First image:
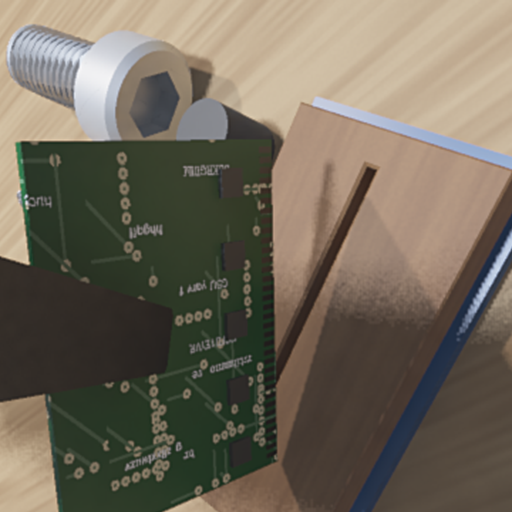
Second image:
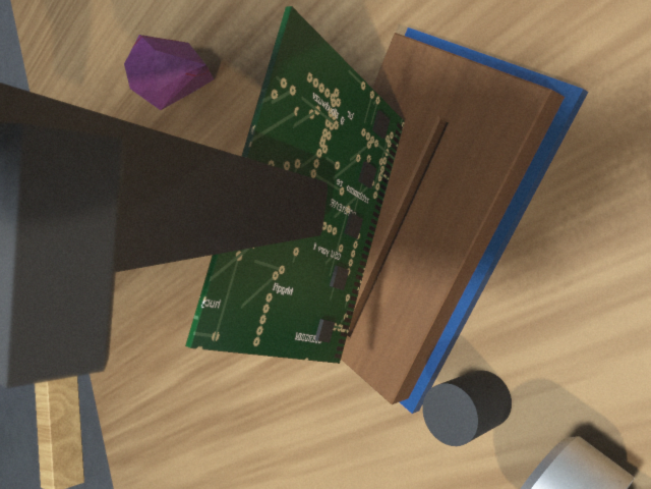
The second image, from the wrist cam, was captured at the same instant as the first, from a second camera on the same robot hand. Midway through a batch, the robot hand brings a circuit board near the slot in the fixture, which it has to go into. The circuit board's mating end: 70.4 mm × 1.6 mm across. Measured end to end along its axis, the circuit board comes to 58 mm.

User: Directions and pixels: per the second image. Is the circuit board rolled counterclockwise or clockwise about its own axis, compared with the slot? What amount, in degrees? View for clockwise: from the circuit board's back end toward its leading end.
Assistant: counterclockwise, 19.9°
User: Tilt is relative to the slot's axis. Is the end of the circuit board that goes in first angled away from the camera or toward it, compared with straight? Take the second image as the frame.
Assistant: away
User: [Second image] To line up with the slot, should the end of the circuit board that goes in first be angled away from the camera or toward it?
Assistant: toward
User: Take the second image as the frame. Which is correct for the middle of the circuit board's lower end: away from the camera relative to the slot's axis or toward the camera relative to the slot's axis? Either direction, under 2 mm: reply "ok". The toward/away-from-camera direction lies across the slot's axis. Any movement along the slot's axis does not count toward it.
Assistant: ok
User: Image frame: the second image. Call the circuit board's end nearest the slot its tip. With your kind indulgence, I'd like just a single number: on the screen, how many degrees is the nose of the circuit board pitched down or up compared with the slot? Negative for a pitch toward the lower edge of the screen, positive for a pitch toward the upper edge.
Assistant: -13.2°
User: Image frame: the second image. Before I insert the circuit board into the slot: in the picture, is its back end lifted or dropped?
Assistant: Lifted
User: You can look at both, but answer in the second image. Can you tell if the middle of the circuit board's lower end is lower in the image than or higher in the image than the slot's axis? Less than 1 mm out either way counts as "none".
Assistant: lower
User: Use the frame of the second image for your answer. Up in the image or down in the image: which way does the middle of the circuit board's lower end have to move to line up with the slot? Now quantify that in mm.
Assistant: up, 1 mm
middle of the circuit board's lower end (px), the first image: [272, 310]
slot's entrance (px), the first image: [299, 319]
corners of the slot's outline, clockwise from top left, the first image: [364, 166], [375, 170], [242, 453], [234, 447]
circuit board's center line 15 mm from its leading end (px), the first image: [223, 321]
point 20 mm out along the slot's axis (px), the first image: [249, 312]
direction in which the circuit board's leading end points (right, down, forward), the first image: [0.76, -0.23, 0.62]
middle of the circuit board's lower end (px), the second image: [370, 239]
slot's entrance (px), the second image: [391, 235]
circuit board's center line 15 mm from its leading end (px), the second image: [344, 226]
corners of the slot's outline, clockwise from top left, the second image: [438, 119], [446, 123], [349, 337], [343, 332]
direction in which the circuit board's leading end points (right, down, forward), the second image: [0.51, 0.23, 0.83]
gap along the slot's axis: 11 mm
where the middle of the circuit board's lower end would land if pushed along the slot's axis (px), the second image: [392, 239]
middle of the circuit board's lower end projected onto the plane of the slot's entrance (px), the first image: [297, 314]
